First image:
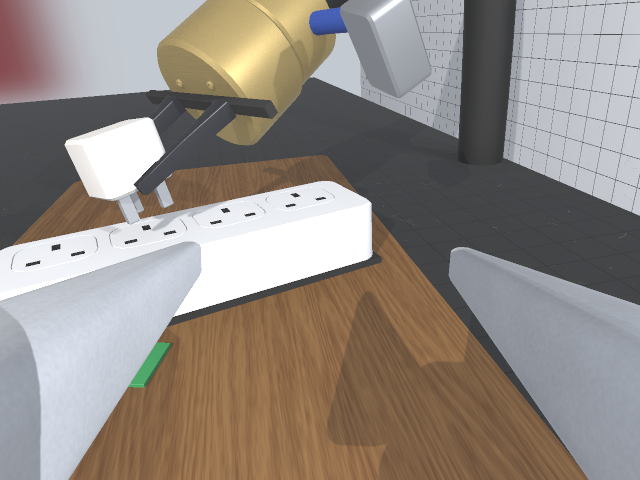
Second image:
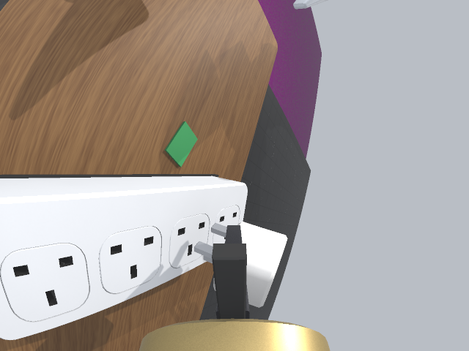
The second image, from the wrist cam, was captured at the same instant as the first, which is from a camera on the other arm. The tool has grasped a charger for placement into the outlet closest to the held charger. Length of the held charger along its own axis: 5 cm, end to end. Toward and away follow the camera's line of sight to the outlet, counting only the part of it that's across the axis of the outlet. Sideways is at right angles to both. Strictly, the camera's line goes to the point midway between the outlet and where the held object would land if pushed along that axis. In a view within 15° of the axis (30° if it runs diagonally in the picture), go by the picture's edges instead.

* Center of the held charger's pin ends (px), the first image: (144, 212)
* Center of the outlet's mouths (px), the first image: (148, 231)
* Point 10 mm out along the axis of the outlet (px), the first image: (144, 216)
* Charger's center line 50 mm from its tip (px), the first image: (107, 129)
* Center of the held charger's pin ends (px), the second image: (204, 246)
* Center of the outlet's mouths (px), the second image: (190, 240)
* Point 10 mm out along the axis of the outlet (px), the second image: (202, 245)
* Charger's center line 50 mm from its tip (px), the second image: (275, 272)
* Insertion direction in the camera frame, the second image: [-0.86, -0.17, 0.48]
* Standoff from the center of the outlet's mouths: 12.3 mm
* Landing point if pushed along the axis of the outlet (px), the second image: (190, 240)
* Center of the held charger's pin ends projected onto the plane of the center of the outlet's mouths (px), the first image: (148, 231)
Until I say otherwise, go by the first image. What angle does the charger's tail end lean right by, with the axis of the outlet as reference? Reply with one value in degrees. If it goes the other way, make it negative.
-10
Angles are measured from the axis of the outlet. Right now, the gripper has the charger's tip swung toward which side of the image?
Right
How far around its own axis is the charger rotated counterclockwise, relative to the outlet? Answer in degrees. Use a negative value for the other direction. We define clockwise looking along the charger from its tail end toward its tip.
19
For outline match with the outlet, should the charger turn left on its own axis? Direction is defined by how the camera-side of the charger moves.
Yes
